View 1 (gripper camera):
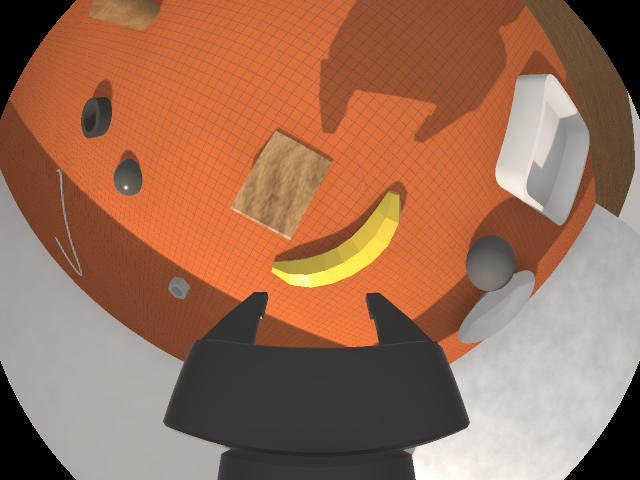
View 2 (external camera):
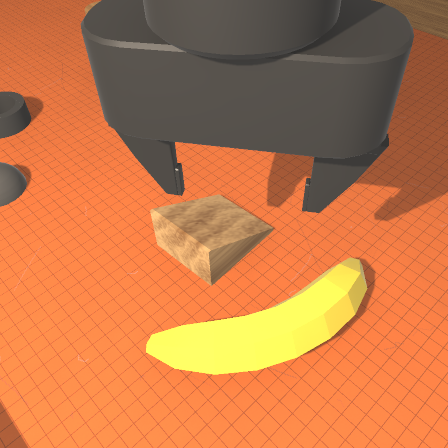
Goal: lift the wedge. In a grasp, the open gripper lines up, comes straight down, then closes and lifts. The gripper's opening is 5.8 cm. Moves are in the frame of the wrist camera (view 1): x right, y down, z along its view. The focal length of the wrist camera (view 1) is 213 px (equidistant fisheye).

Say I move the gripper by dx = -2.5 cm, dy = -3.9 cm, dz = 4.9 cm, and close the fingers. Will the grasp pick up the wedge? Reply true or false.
false
